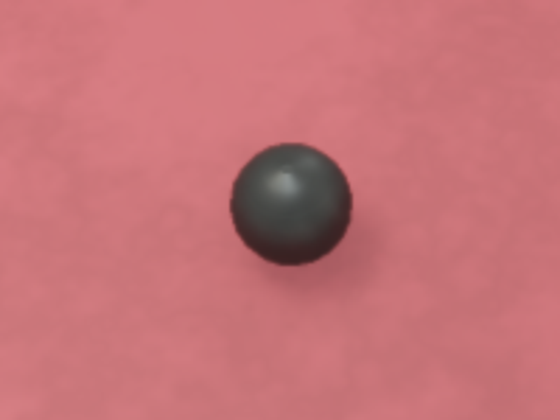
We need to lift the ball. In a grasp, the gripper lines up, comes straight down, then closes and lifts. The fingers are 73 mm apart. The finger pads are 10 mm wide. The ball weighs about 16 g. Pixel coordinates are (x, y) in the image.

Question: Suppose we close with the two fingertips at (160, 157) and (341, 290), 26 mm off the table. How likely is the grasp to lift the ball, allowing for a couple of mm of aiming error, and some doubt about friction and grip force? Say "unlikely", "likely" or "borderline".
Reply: unlikely
